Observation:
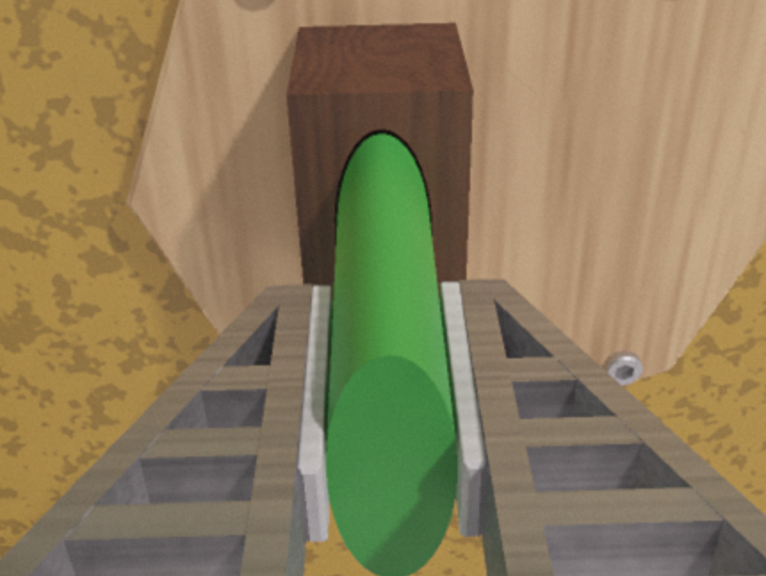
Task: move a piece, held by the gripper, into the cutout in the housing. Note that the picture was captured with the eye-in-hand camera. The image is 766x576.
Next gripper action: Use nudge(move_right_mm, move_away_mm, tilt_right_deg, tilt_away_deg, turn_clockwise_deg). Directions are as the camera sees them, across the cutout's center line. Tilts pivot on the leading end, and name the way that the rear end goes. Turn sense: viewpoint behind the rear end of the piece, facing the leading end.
nudge(0.0, -0.2, 0, 0, 0)
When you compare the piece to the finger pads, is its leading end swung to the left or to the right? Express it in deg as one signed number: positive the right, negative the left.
0
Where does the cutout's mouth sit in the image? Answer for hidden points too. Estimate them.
(383,233)
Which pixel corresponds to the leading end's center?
(383,236)
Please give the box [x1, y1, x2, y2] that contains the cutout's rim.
[334, 131, 432, 322]
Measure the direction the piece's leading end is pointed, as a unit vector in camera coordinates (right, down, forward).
[-0.02, -0.55, 0.84]
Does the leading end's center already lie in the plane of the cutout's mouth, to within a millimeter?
Yes
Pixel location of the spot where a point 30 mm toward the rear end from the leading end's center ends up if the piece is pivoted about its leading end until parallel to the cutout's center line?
(389,400)
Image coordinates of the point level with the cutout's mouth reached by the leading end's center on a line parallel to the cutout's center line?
(383,235)
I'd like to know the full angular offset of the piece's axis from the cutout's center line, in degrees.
0 deg
